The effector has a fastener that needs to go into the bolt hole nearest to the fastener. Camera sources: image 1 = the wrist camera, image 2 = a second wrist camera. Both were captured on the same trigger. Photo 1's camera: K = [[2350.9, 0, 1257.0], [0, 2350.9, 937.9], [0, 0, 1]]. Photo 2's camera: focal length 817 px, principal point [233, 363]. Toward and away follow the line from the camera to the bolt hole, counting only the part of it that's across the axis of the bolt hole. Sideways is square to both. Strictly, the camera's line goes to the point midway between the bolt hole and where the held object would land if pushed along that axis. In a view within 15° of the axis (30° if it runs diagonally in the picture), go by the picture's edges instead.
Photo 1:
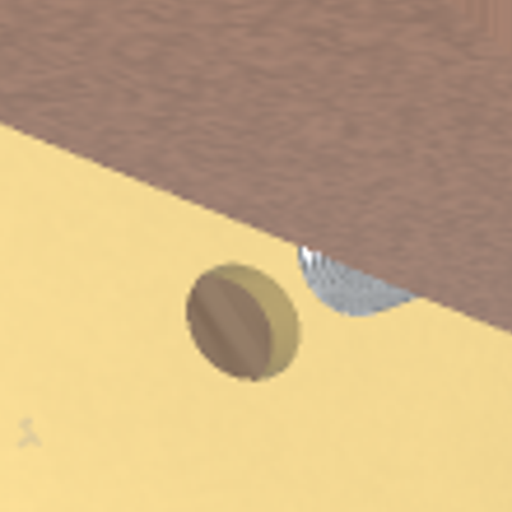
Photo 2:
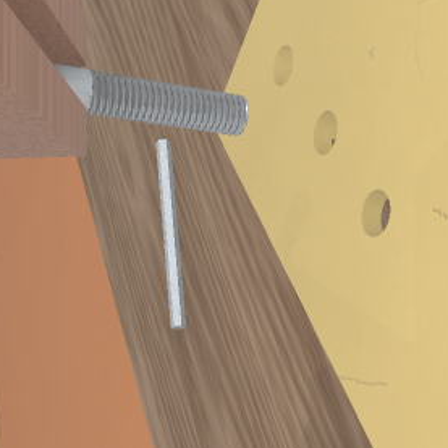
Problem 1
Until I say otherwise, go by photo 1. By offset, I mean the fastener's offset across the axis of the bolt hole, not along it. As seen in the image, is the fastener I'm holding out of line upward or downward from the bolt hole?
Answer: upward
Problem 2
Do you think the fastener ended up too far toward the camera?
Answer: Yes
